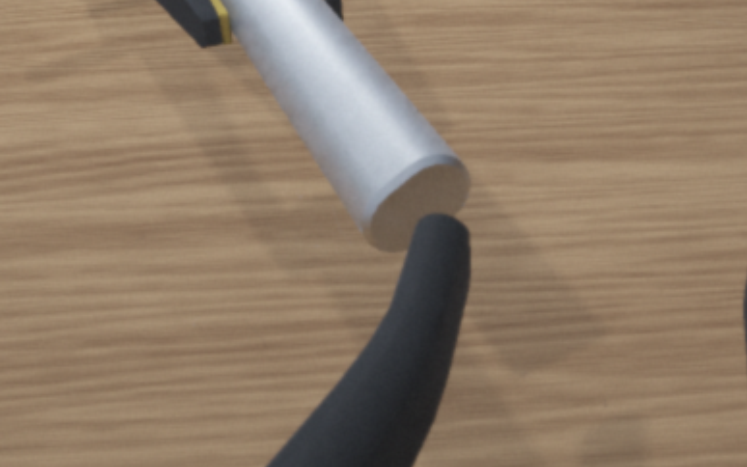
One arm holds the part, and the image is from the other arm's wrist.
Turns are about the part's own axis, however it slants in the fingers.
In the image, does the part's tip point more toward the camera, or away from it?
Toward
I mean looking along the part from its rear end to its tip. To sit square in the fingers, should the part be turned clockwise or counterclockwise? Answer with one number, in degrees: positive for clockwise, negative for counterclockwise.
-32
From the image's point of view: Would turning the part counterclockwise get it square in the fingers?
No
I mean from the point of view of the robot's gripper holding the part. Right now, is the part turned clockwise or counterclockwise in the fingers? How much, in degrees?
Clockwise, 32°
